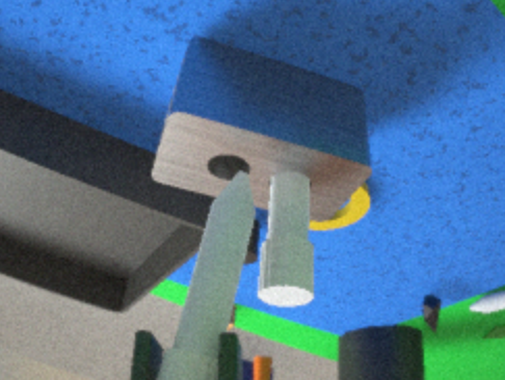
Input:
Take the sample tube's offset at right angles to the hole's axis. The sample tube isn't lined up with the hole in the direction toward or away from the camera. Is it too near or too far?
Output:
Too near
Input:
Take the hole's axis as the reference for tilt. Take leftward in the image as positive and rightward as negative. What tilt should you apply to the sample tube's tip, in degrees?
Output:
7.6°
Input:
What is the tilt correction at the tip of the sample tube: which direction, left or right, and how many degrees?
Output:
Left, 7.6°
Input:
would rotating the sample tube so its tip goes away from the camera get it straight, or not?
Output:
yes
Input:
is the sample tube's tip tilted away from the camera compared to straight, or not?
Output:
no
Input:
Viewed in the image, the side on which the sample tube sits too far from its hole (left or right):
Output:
Right
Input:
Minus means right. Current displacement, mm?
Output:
-4.3 mm
